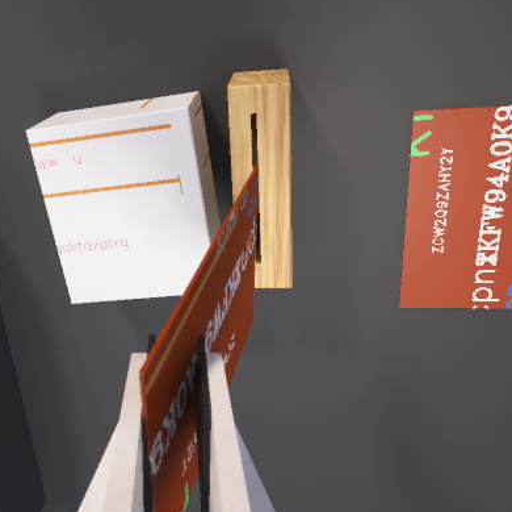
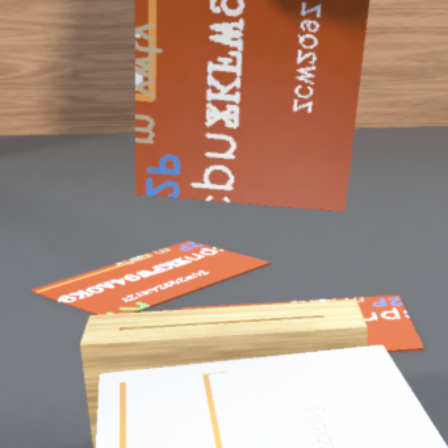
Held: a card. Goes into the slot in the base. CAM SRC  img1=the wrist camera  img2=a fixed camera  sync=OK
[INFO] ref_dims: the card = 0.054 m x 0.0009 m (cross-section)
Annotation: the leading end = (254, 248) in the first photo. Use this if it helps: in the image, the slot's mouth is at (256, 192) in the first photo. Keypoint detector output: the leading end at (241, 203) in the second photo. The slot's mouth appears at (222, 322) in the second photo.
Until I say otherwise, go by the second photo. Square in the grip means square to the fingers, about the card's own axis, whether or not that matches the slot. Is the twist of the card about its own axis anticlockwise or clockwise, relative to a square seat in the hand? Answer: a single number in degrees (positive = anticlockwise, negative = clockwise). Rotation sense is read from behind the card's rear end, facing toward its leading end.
+2

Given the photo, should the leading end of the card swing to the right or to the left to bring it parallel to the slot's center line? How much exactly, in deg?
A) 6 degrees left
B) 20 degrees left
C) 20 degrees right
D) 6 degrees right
D

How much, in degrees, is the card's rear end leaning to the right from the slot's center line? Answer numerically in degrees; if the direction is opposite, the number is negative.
+6

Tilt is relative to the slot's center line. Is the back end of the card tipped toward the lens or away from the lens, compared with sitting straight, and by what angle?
Toward the lens, 11°

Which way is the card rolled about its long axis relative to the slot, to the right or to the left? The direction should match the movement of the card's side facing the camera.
left

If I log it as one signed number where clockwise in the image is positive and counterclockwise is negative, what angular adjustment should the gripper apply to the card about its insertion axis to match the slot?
-4°
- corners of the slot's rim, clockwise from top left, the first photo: (250, 114), (256, 114), (261, 262), (255, 262)
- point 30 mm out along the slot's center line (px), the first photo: (253, 223)
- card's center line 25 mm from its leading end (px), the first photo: (234, 294)
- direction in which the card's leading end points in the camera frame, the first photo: [0.33, -0.46, 0.82]
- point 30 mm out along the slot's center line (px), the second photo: (215, 215)
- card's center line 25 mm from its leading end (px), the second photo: (246, 111)
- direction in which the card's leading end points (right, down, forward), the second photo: [-0.11, 0.85, 0.52]
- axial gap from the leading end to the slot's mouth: 33 mm
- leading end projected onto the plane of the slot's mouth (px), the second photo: (248, 320)
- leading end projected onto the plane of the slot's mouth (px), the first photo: (256, 210)
